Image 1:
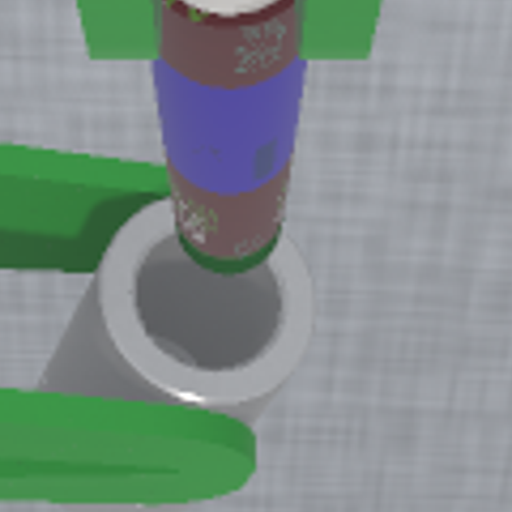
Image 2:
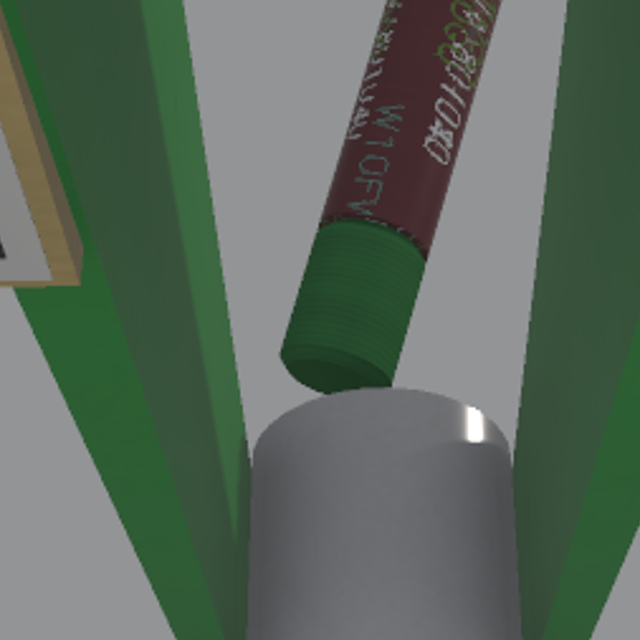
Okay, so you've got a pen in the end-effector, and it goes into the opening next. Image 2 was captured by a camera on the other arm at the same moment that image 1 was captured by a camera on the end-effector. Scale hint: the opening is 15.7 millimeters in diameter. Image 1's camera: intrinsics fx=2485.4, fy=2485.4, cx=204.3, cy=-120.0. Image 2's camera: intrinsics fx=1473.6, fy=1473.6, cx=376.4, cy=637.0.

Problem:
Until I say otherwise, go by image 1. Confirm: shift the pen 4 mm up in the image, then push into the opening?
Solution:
Not yet. That move goes the wrong way. Swing the pen's rear end 13° right and 16° up in the image, pivoting on its leading end. Shift the pen 4 mm down in the image. Then push it straight in.
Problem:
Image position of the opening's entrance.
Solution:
[210, 294]
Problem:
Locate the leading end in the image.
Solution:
[228, 222]
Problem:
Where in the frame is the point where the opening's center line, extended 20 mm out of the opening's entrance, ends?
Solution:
[258, 218]
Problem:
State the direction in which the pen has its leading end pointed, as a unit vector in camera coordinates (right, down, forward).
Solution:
[0.01, 0.27, 0.96]
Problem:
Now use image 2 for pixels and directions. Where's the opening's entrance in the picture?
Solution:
[381, 460]
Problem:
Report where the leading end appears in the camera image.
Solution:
[332, 380]
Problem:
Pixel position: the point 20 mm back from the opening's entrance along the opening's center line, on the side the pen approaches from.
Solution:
[378, 284]
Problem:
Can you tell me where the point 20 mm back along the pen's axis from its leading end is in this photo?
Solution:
[388, 189]
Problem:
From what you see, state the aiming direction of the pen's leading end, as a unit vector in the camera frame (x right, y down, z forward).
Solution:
[-0.26, 0.95, -0.19]
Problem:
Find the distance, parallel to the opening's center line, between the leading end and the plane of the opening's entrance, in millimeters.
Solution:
9 mm
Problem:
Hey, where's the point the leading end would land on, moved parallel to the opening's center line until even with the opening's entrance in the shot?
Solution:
[332, 460]
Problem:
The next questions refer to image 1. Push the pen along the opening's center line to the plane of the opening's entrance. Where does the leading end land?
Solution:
[208, 255]
